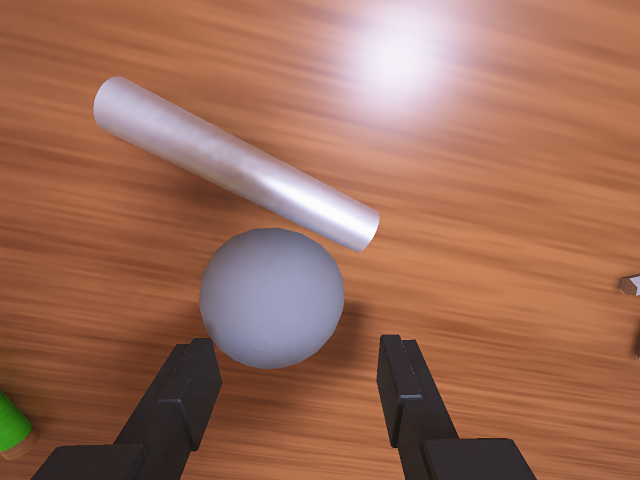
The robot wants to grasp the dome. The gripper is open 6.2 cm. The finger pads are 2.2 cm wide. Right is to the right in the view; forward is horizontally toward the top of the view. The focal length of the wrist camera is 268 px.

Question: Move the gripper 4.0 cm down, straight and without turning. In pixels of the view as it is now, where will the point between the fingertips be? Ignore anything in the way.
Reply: (303, 297)

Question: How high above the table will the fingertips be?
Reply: -0.2 cm

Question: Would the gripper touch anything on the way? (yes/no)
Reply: yes

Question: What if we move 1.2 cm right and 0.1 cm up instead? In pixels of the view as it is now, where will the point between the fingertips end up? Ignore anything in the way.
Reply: (329, 362)

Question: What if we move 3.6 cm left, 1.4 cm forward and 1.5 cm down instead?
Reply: (211, 306)
